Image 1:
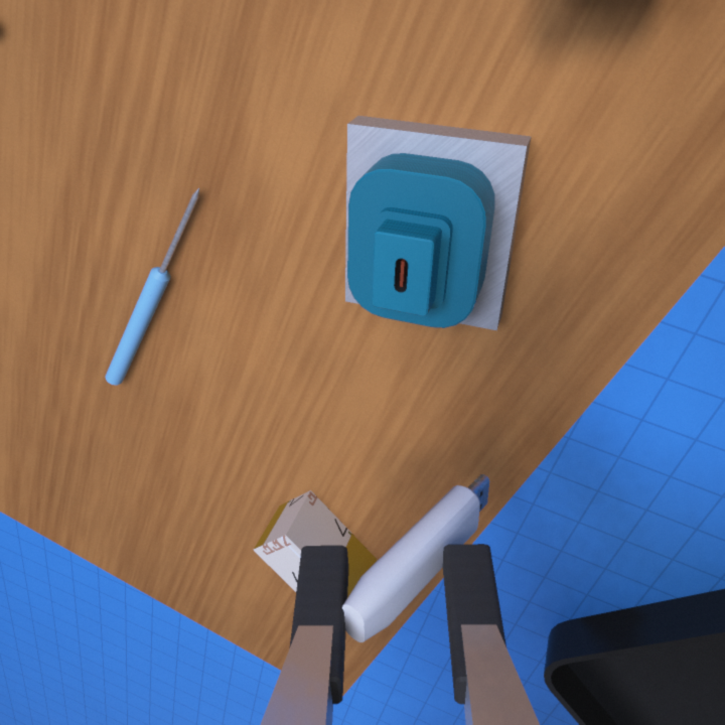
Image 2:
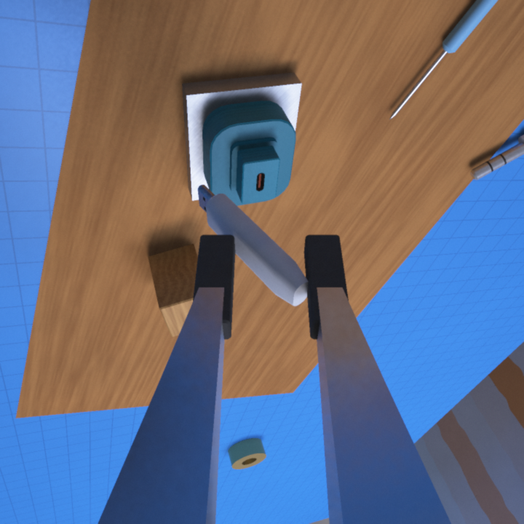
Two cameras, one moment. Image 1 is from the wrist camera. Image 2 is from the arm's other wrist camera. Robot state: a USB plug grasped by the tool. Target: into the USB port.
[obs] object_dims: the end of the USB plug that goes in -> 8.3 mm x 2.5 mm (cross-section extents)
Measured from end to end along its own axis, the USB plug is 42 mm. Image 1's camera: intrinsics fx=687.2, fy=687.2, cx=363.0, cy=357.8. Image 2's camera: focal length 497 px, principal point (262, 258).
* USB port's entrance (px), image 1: (401, 275)
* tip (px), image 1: (484, 489)
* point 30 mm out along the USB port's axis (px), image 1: (359, 340)
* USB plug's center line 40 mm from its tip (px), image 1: (361, 615)
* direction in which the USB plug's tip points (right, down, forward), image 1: [0.64, -0.42, 0.65]
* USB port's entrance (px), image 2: (260, 182)
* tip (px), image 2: (201, 195)
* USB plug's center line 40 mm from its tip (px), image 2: (295, 288)
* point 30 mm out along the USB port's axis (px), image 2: (286, 238)
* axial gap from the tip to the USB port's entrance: 0.033 m
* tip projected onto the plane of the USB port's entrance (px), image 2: (178, 127)
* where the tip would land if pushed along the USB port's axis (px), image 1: (508, 398)
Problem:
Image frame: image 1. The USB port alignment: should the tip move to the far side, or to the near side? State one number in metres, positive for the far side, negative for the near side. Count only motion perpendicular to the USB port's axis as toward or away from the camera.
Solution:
-0.021
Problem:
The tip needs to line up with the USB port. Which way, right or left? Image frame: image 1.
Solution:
left
